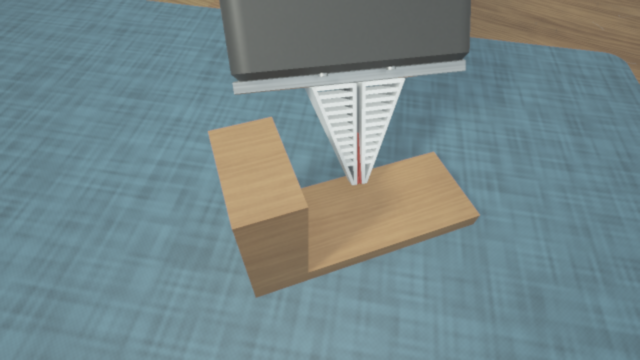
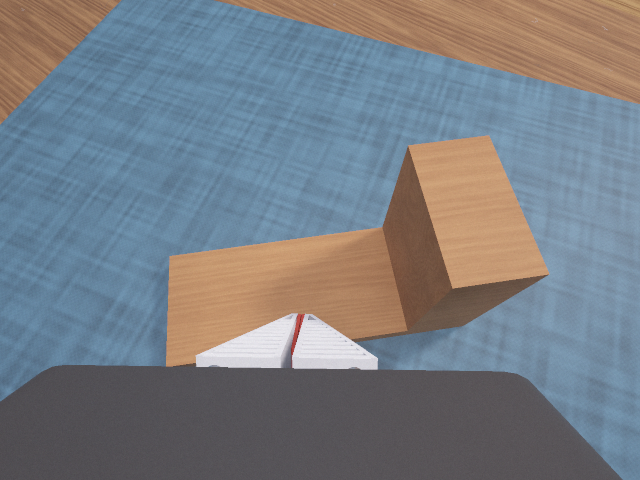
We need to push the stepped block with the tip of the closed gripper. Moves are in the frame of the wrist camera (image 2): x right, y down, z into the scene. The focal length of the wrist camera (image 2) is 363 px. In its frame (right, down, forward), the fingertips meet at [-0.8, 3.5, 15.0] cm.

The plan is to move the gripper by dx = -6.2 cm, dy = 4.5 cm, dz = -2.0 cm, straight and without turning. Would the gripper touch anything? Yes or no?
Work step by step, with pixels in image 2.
Path of the gripper's tip: [301, 323] to [125, 461]
Height above the table: 1.4 cm to 1.4 cm
Nothing is in the way.
Answer: No
